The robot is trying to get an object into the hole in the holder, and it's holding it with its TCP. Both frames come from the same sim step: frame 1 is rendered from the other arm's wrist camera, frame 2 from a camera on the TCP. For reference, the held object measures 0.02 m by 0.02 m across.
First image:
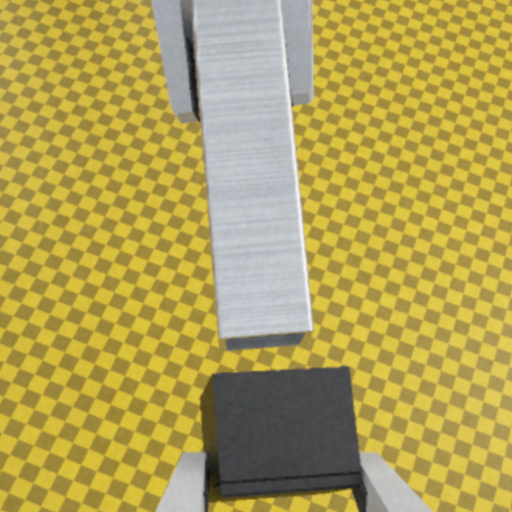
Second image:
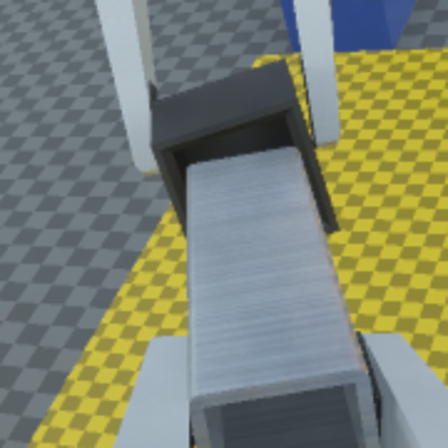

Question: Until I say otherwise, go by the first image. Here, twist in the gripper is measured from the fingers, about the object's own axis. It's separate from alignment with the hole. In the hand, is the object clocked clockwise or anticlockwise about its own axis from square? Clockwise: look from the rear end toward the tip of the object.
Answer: Anticlockwise
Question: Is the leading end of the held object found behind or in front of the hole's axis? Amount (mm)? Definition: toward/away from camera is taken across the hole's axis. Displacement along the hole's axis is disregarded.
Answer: 0 mm
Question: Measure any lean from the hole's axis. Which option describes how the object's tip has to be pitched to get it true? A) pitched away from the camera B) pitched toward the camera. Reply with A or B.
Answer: B
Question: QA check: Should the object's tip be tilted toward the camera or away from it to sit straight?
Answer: The tip should be tilted 5° toward the camera.
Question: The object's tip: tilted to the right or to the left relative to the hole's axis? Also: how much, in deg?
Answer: 0°
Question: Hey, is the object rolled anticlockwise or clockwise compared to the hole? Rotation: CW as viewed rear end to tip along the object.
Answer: Clockwise
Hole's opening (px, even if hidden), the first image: [269, 383]
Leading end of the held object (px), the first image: [264, 341]
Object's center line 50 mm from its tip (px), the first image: [244, 125]
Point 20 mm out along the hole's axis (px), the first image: [260, 294]
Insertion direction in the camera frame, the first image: [0.08, 0.97, -0.21]
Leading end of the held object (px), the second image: [251, 208]
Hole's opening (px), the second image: [246, 189]
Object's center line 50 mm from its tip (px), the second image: [271, 336]
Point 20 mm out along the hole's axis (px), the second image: [254, 237]
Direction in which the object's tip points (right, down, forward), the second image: [0.01, -0.33, 0.95]
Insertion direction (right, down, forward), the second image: [0.00, -0.40, 0.92]
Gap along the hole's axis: 9 mm
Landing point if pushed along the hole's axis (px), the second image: [247, 187]
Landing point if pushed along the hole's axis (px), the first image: [268, 382]
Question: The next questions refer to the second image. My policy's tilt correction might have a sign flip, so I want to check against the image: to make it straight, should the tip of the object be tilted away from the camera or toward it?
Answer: The tip should be tilted toward the camera.
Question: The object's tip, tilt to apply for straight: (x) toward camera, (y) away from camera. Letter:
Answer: x
